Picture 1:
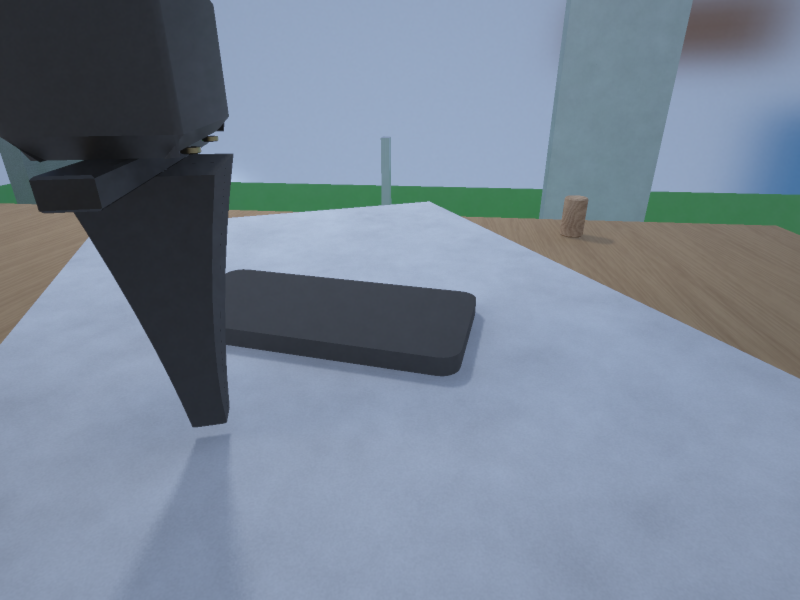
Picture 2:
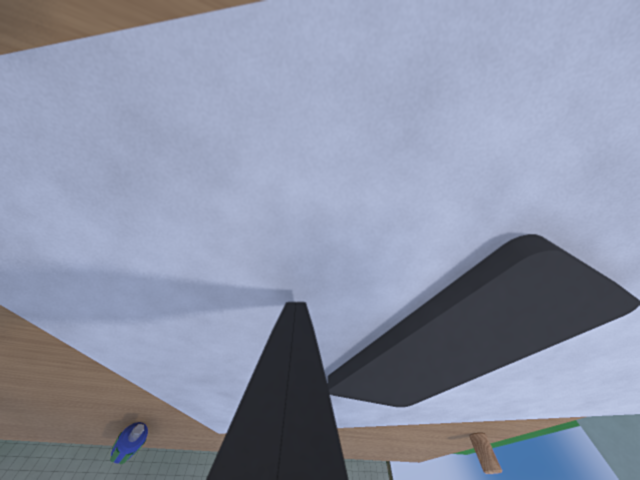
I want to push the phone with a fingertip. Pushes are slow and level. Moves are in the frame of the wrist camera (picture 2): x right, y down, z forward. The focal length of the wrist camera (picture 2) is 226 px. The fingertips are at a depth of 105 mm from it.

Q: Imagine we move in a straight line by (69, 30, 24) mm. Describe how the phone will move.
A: It slides along with almost no turn.
